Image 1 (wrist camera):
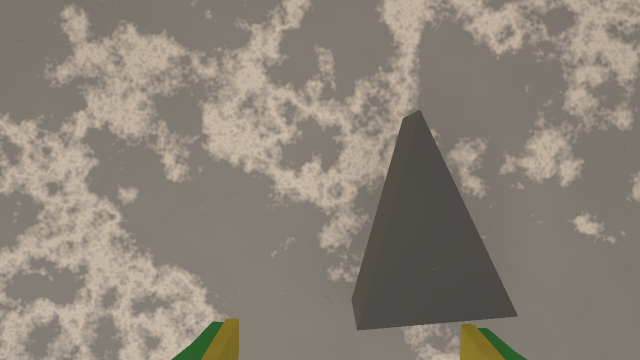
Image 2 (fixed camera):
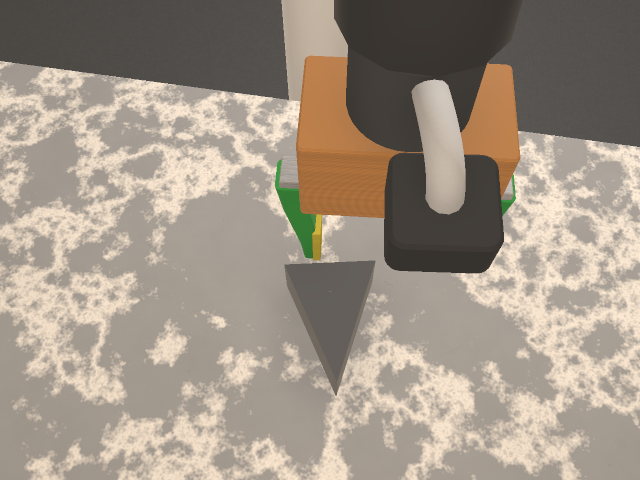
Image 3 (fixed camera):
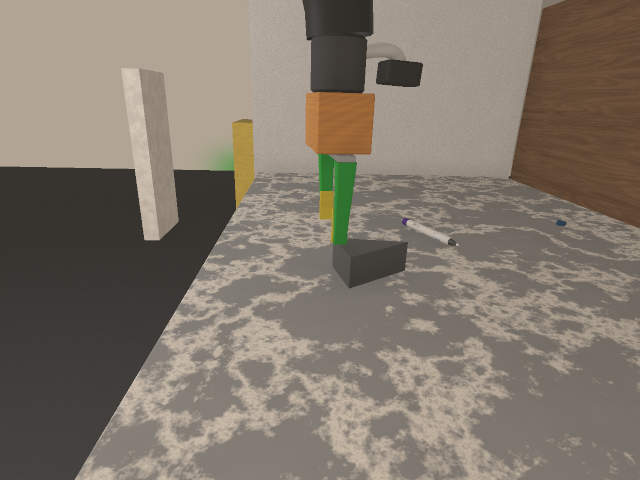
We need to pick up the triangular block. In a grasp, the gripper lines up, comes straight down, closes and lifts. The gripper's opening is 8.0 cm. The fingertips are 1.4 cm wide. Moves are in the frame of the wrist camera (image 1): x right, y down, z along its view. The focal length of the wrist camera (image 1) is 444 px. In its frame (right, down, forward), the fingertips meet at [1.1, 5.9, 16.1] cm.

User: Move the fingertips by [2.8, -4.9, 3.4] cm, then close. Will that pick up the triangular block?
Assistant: Yes.

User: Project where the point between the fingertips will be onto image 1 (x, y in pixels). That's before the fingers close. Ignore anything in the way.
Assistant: [408, 204]

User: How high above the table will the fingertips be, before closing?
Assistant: 0.9 cm

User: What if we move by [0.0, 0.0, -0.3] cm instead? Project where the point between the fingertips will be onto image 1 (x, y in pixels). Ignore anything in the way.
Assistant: [349, 347]

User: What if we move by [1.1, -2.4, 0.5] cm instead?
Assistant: [378, 273]
